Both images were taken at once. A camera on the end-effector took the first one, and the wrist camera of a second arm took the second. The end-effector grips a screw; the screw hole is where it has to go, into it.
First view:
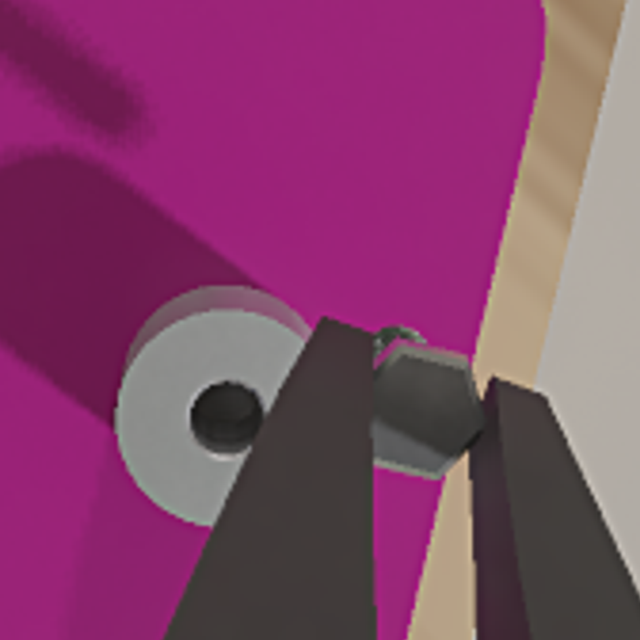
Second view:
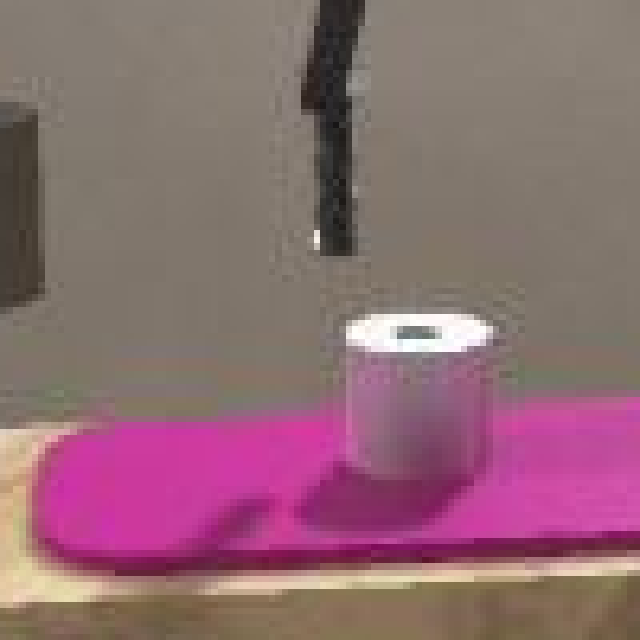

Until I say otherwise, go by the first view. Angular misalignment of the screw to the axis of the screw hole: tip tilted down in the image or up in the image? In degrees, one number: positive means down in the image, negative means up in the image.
+0.2

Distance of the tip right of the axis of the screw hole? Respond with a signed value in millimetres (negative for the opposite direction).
+11.9

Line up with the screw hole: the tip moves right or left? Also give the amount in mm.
left, 11.9 mm

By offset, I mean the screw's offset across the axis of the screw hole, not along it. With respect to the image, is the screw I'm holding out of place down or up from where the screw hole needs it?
up

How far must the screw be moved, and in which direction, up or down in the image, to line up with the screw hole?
5.5 mm down
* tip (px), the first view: (395, 358)
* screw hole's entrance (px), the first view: (227, 419)
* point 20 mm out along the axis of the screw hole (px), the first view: (229, 473)
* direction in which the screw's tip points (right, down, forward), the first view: [-0.06, -0.09, 0.99]
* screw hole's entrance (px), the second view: (417, 332)
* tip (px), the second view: (336, 252)
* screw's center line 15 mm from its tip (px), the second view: (333, 124)
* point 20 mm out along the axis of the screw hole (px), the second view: (414, 157)
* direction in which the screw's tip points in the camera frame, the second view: [0.02, 0.98, 0.17]
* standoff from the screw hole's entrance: 6.8 mm
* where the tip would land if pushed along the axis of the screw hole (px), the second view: (337, 310)
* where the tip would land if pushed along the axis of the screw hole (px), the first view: (388, 344)

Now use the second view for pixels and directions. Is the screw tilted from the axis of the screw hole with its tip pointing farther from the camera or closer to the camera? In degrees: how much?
farther, 0.5 deg
